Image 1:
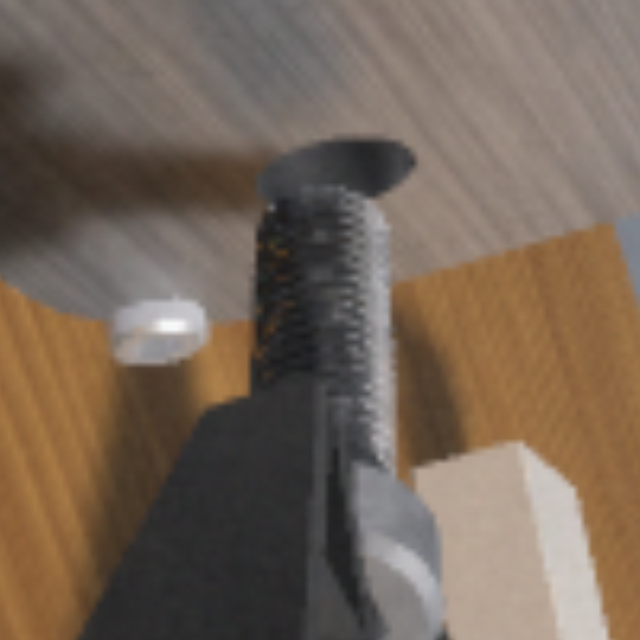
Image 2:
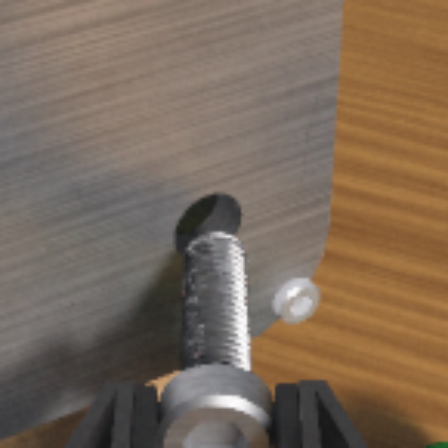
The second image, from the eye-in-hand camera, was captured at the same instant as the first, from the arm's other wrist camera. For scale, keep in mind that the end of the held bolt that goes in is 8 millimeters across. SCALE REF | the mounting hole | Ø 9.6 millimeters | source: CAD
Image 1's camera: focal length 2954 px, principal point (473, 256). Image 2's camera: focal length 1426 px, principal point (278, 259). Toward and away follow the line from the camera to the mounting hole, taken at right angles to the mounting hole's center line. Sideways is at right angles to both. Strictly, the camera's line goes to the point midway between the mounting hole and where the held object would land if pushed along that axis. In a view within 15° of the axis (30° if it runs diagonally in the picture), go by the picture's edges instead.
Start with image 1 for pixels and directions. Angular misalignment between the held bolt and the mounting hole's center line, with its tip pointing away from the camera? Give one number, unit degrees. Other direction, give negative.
29
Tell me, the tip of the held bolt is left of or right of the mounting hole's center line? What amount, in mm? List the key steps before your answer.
Tip at (322, 237), mounting hole at (335, 174)
Gap along the axis ≈ 4.3 mm
Pushed straight in, it lands at (310, 170)
Its miss has a component of 23.9 px left
Scale that way ≈ 17.0 px/mm
Offset = 23.9 / 17.0 = 1.4 mm
Answer: left, 1.4 mm
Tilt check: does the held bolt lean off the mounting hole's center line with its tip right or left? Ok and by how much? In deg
right, 6°
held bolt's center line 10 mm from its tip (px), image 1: (321, 346)
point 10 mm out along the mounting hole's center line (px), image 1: (364, 328)
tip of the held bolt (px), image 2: (216, 256)
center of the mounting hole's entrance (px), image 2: (208, 226)
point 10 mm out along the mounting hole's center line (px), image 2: (250, 271)
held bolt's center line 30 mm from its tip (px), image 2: (216, 431)
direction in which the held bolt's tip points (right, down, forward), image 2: [-0.04, -0.61, 0.79]
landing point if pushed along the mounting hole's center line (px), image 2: (198, 237)
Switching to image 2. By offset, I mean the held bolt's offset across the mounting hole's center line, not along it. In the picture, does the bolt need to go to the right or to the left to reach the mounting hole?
It needs to go to the right.
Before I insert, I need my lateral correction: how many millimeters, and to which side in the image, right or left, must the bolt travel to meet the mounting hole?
1.8 mm, right
